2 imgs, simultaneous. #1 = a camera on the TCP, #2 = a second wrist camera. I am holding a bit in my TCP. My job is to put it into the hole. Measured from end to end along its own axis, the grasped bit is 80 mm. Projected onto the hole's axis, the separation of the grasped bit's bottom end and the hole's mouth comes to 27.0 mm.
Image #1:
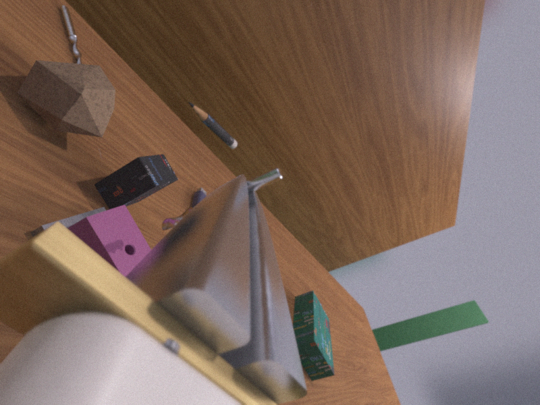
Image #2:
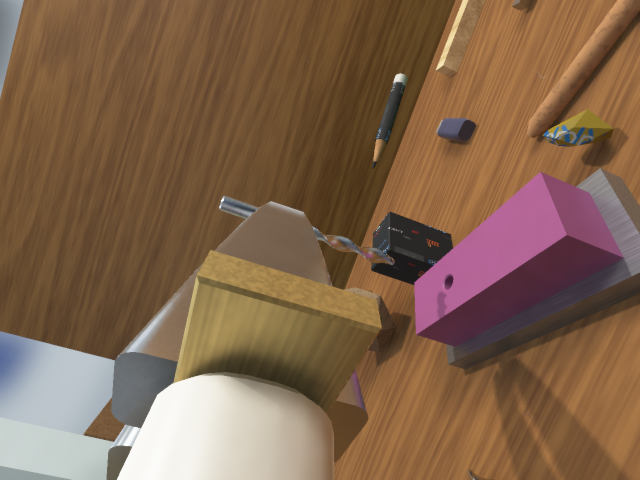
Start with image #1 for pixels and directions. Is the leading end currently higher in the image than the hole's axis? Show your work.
Leading end at (163, 225), hole at (130, 249)
Gap along the axis ≈ 27.0 mm
Pushed straight in, it lands at (131, 242)
Its miss has a component of 5.8 px toward the top of the picture
Scale that way ≈ 1.59 px/mm
Offset = 5.8 / 1.59 = 3.6 mm
Answer: yes

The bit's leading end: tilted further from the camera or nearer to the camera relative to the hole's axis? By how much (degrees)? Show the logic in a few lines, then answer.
If it were straight, the bit would be seen about 53° from end-on
It's seen about 52° from end-on
Its back end leans 53 - 52 = 1° nearer to the camera, so its leading end points further from the camera
Answer: 1° further

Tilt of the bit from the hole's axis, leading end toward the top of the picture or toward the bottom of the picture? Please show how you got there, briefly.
Leading end at (163, 225)
50 mm back along its center line: (232, 194)
If it were straight, that would be at (231, 191)
The difference has a component of 3.2 px toward the bottom of the picture
At about 1.8 px/mm, that's 3.2 / 1.8 = 1.8 mm
Its back end leans asin(1.8 / 50) = 2° that way, so its leading end points toward the top of the picture
Answer: up

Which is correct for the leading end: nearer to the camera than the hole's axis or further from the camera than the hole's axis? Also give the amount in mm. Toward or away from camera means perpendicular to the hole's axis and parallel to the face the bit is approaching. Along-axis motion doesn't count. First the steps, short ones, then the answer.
Image #1: leading end at (163, 225), hole at (130, 249)
Image #2: leading end at (391, 261), hole at (447, 282)
Let g be the gap along the axis, d the offset away from image #1's camera, and s the offset downward in image #1
s ≈ -3.7 mm
In image #1 it looks 22.0 mm out along the axis: 0.72 g + 0.69 d + 0.01 s = 22.0
In image #2 it looks -0.6 mm across the axis (down is positive): -0.78 d - 0.63 s = -0.6
Solving: g = 27.0 mm, d = 3.8 mm
Answer: 3.8 mm further
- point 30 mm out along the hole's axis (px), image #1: (166, 231)
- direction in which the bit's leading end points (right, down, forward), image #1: [-0.88, 0.37, 0.29]
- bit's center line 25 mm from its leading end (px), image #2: (342, 244)
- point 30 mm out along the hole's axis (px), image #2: (389, 262)
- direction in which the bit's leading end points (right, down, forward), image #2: [0.92, 0.32, 0.21]
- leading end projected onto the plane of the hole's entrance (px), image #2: (442, 279)
